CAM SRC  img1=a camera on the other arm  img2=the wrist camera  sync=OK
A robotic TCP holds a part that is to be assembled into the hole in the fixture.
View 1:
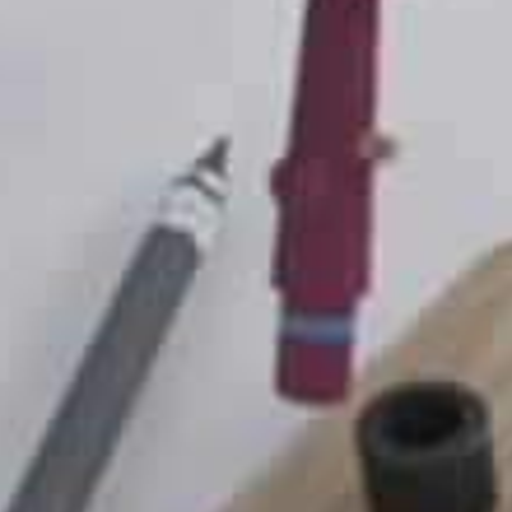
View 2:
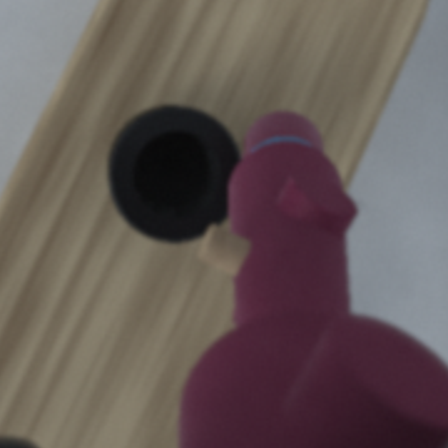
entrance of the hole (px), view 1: (421, 420)
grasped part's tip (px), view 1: (311, 392)
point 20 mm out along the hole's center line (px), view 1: (397, 248)
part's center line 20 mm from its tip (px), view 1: (328, 183)
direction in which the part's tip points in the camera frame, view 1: [-0.09, 0.91, 0.39]
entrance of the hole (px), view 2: (176, 174)
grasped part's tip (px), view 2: (283, 147)
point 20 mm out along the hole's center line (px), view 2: (196, 193)
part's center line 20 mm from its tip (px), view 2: (289, 250)
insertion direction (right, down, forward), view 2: [-0.15, 0.11, 0.98]
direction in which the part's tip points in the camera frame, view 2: [0.01, -0.22, 0.97]
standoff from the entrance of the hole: 5.6 mm
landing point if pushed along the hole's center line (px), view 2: (273, 144)
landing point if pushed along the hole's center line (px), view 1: (319, 437)
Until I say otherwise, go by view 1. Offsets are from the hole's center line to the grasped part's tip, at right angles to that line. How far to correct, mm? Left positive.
-9.7 mm
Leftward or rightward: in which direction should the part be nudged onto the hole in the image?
Rightward
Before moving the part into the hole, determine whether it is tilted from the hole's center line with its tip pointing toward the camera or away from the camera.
toward
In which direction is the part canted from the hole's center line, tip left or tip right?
left
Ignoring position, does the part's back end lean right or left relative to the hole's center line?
right
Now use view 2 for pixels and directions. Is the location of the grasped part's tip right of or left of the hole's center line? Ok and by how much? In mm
9.3 mm right
